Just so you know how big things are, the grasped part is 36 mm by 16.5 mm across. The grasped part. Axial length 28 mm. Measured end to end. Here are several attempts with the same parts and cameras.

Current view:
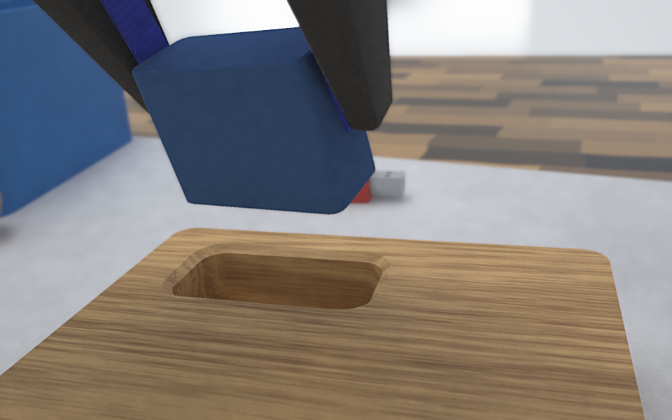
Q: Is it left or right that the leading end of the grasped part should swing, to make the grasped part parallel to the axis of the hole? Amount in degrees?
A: 12 degrees left

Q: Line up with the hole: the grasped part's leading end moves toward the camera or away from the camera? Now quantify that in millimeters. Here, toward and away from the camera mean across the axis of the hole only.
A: 3 mm away
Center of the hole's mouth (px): (277, 272)
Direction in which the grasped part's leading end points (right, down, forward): [0.24, 0.82, 0.51]

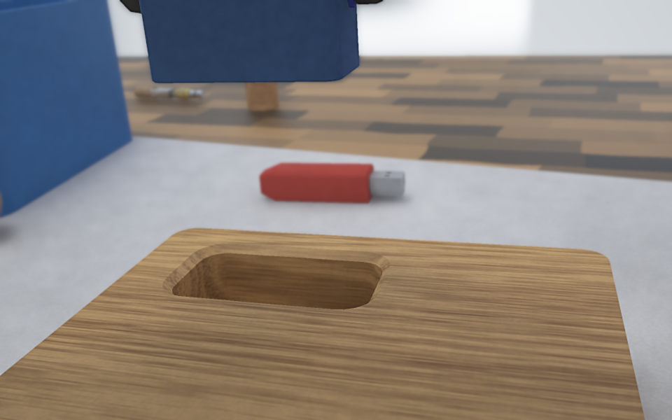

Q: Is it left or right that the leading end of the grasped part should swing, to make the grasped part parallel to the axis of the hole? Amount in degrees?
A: 0 degrees

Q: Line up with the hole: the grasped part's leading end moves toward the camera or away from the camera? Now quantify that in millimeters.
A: 0 mm
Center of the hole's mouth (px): (277, 272)
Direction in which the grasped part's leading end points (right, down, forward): [0.06, 0.93, 0.36]

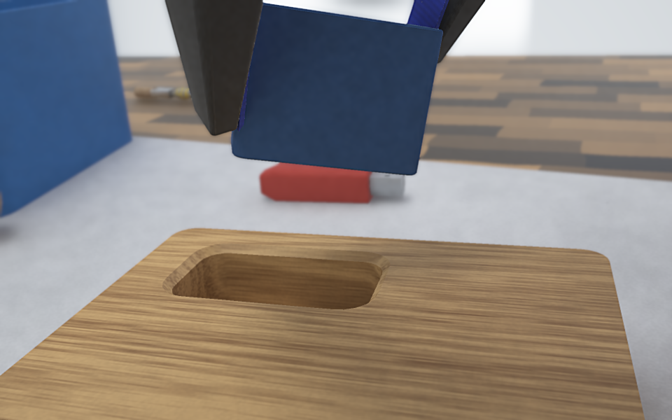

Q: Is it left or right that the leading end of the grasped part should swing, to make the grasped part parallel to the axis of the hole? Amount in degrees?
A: 12 degrees right

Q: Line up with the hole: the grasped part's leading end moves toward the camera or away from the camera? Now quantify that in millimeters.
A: 4 mm toward
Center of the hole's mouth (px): (277, 272)
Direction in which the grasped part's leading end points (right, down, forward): [-0.15, 0.95, 0.29]

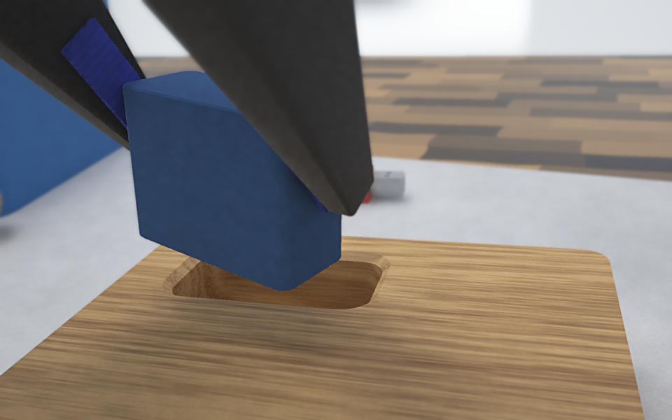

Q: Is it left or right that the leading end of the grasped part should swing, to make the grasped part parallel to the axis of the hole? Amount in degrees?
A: 4 degrees right

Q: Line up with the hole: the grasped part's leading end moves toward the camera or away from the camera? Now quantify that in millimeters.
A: 14 mm away
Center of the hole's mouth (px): (277, 272)
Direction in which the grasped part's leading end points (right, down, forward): [-0.01, 0.92, 0.39]

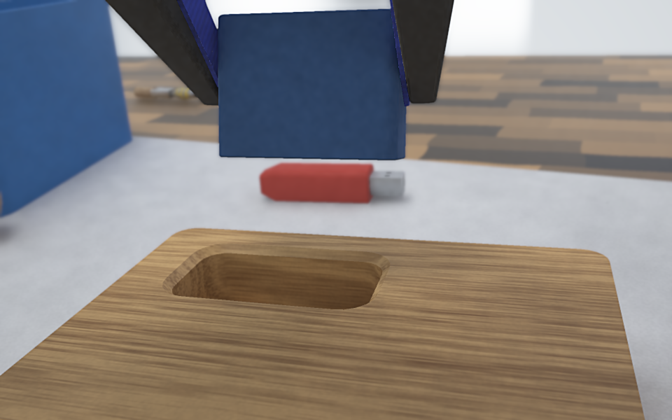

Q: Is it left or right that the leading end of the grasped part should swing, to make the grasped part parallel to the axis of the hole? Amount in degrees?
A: 5 degrees right

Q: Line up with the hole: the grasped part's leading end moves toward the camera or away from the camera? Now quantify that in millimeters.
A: 6 mm toward
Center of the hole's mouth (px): (277, 272)
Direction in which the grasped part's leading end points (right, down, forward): [-0.01, 0.99, 0.10]
